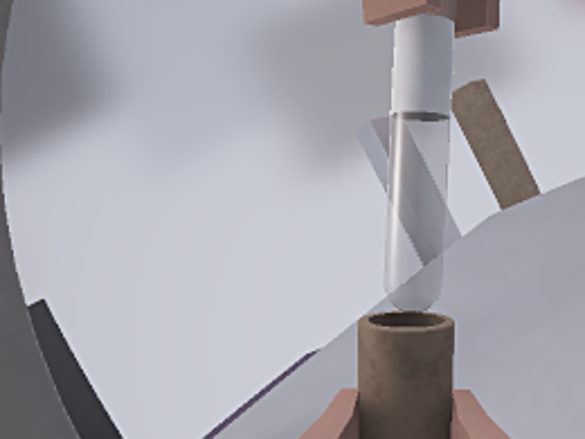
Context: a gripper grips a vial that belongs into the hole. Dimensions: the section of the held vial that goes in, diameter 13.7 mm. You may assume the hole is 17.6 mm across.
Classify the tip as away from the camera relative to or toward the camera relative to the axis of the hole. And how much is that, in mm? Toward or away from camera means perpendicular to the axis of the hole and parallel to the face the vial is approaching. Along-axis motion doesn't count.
Unclear from this view: somewhere between 0.0 mm and 11.0 mm away. A closer look or another angle would help.
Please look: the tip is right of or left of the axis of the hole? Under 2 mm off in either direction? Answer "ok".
ok
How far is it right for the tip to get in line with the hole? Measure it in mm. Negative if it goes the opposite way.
-1.2
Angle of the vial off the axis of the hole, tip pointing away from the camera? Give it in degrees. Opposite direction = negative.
-2
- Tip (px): (411, 312)
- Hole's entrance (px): (406, 319)
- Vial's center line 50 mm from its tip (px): (421, 98)
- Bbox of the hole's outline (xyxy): [367, 312, 444, 327]
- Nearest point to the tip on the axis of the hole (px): (406, 316)
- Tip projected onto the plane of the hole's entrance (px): (411, 315)
